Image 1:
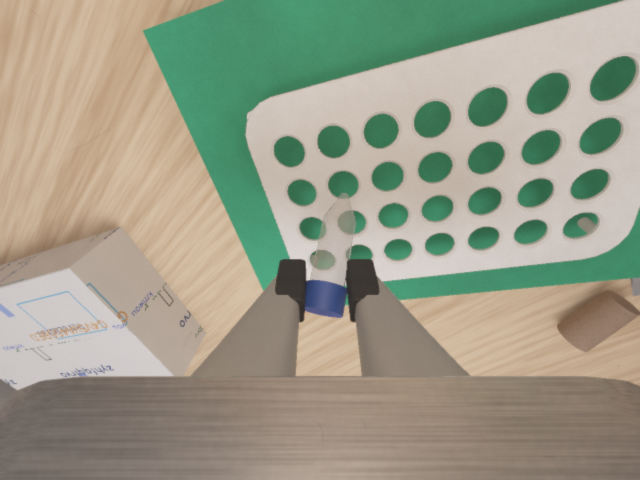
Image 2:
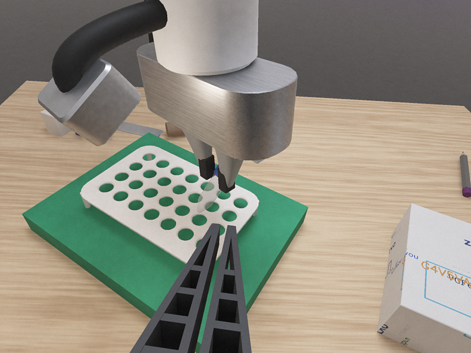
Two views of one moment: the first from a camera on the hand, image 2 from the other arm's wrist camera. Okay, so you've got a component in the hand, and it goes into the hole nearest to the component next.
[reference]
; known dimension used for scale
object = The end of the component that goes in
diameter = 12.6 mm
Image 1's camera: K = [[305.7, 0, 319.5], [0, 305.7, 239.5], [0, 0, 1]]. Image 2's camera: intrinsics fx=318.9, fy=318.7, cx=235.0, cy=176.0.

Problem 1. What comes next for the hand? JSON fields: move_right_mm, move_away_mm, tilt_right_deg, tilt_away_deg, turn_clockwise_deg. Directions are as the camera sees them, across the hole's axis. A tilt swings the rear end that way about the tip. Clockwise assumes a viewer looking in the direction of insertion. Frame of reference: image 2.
{"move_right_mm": 0.7, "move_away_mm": -0.8, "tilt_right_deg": -30, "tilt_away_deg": -18, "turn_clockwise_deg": 0}
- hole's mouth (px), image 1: (343, 186)
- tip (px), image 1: (344, 195)
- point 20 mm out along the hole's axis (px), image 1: (339, 208)
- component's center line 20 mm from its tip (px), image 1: (335, 240)
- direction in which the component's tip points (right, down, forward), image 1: [0.20, -0.91, 0.36]
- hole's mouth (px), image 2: (199, 218)
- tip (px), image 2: (198, 211)
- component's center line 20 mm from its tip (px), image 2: (210, 193)
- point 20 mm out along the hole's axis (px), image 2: (199, 203)
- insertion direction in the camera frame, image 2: [-0.06, 0.74, 0.67]
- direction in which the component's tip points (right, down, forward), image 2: [-0.53, 0.79, 0.30]
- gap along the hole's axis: 8 mm
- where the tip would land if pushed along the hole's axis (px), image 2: (198, 218)
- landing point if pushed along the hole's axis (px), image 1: (345, 186)
